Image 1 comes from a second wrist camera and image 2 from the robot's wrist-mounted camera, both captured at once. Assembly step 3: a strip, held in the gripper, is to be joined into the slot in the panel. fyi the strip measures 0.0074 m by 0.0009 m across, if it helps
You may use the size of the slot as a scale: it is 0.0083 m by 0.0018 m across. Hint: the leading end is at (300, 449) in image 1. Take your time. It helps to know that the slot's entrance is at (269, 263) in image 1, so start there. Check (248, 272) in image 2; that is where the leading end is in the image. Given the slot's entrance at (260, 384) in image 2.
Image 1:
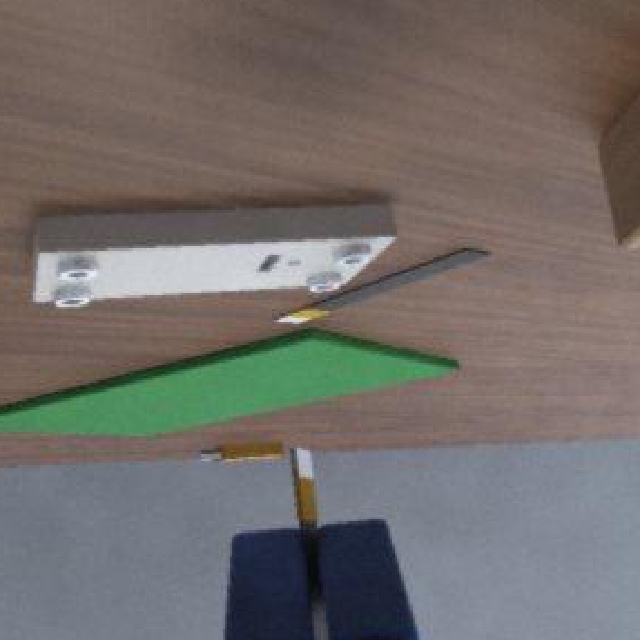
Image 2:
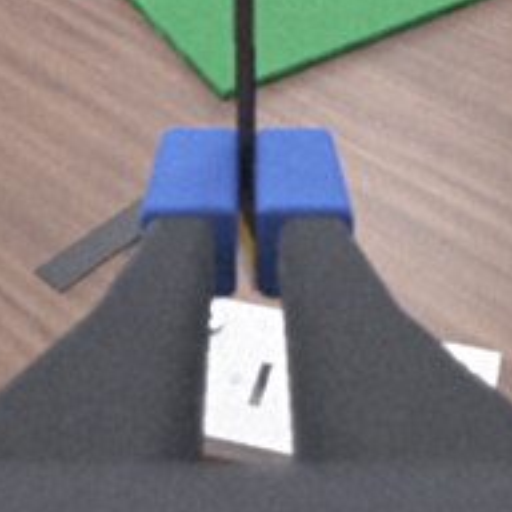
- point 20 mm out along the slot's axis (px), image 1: (285, 391)
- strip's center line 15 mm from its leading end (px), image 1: (311, 556)
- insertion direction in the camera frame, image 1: [-0.13, -0.96, 0.25]
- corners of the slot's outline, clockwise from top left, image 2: (262, 362), (273, 364), (259, 407), (247, 404)
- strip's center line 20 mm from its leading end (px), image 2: (246, 165)
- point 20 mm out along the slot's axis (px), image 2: (257, 297)
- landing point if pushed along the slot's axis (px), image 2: (254, 402)
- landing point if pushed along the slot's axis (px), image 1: (275, 256)
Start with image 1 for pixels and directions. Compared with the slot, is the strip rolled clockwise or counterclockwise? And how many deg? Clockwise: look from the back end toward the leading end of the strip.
31.7° counterclockwise
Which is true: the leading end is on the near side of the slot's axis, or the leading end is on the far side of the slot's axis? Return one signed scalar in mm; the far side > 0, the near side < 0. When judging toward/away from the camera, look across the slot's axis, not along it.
-3
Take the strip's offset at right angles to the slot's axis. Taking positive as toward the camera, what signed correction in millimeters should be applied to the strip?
-3 mm
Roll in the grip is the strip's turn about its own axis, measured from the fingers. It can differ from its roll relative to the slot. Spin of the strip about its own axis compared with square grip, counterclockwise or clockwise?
counterclockwise
